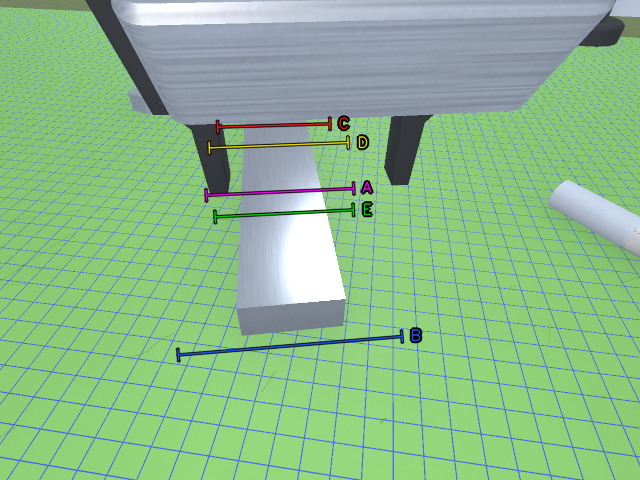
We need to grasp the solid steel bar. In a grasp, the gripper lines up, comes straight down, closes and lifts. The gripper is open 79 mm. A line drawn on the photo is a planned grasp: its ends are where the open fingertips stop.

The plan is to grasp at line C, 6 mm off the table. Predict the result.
It swings in the fingers, since they grip too far from its center of mass.
